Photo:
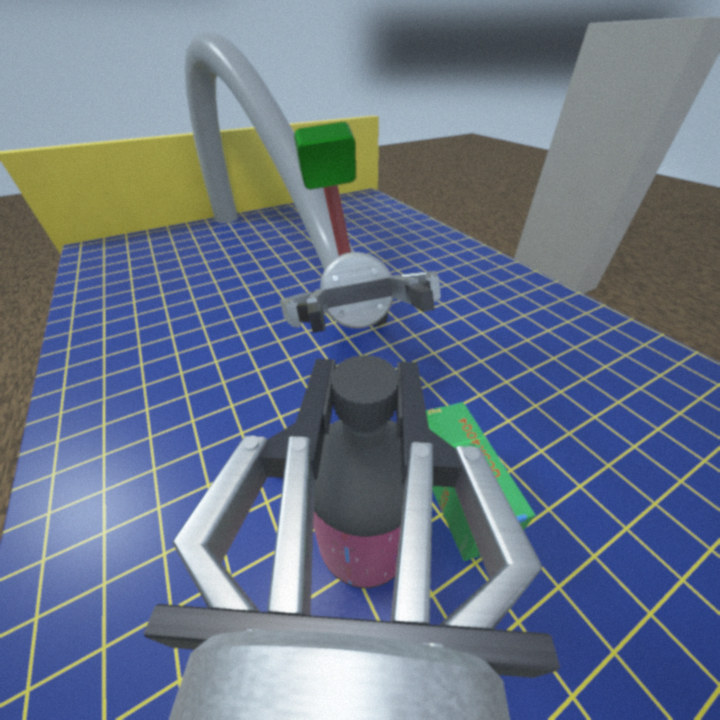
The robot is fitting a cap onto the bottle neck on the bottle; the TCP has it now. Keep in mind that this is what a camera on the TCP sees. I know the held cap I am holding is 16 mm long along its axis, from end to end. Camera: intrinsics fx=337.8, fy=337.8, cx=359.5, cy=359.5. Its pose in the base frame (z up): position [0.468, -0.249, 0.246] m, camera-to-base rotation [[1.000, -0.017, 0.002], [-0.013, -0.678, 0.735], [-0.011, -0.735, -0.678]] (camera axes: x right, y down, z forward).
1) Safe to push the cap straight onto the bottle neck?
Yes. It's lined up and straight, so guide it straight on.
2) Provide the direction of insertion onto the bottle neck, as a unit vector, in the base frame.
[0.00, 0.00, -1.00]
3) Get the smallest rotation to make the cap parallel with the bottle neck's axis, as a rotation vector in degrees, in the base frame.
[0, 0, 0]
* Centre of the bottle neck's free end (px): (364, 416)
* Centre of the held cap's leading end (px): (364, 403)
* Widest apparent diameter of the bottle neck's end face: 45 px
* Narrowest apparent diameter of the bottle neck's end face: 36 px
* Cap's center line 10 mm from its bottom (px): (364, 387)
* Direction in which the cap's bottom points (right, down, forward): [0.01, 0.74, 0.68]
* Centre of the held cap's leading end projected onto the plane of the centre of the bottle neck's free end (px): (364, 416)
